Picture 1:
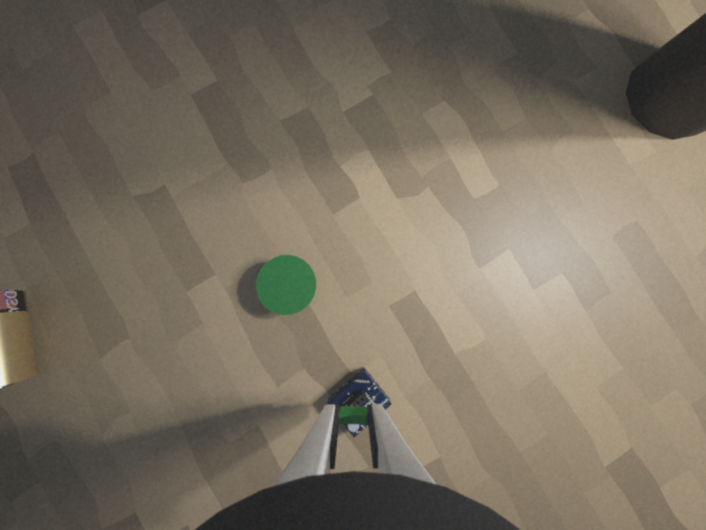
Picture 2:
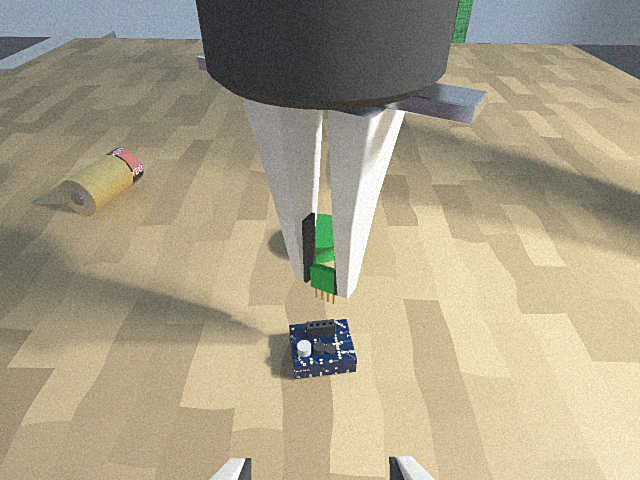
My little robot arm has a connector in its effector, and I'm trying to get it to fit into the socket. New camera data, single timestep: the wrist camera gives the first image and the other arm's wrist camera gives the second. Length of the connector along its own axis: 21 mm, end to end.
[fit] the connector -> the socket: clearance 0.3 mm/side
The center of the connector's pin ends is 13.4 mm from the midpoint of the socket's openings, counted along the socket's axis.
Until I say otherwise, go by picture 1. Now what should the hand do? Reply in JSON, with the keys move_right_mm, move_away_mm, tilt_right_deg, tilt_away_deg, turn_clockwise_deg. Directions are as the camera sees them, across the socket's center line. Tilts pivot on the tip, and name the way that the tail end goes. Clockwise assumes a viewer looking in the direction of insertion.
{"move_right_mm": 0.3, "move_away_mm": 5.2, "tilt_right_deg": 5, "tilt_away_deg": 5, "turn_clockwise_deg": -39}
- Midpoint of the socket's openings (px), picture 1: (355, 405)
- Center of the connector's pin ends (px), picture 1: (355, 406)
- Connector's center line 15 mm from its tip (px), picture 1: (353, 415)
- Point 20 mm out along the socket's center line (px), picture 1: (356, 420)
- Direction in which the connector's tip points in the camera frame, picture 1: [0.07, 0.17, 0.98]
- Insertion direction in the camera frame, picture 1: [-0.01, 0.08, 1.00]
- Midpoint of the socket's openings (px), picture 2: (320, 323)
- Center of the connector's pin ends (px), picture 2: (325, 300)
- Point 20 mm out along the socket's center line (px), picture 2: (321, 298)
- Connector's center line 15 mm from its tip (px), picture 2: (324, 277)
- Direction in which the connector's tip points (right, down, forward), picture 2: [0.01, 0.86, 0.51]
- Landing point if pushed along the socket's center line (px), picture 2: (324, 317)
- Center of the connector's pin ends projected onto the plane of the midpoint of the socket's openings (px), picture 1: (354, 396)

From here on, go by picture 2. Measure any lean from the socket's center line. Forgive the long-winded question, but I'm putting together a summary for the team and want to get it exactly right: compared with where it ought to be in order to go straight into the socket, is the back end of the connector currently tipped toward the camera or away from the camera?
Away
